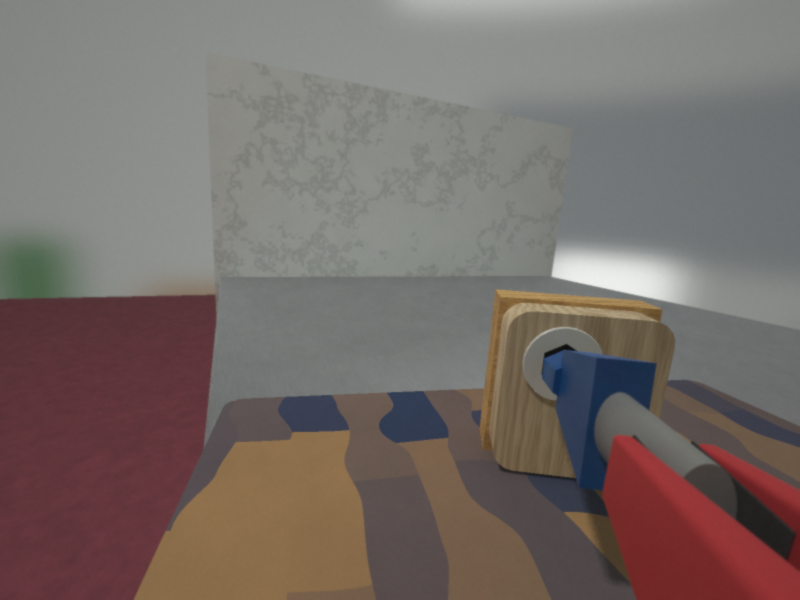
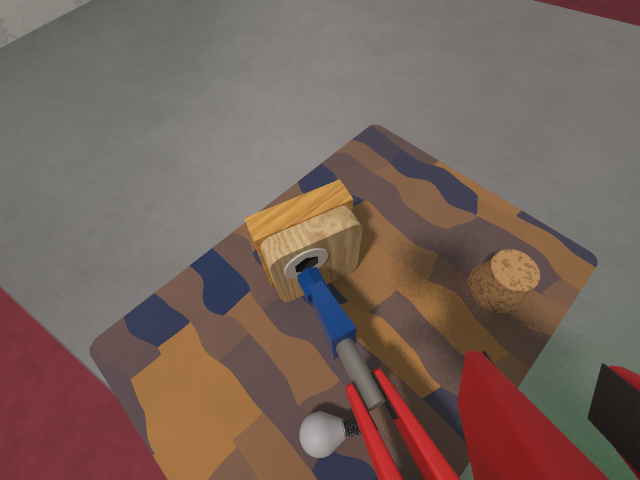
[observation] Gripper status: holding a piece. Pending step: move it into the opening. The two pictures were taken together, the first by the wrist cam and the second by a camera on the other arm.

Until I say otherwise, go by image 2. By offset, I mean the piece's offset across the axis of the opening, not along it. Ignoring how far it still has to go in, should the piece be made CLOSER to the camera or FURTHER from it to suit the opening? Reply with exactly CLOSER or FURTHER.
FURTHER
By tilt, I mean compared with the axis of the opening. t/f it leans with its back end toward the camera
true
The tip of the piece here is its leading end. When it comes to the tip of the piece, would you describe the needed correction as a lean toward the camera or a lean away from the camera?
Toward
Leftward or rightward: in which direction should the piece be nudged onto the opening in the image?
Rightward
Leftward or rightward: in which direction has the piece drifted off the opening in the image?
Leftward
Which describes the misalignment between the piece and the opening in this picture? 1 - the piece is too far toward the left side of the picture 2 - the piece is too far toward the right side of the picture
1
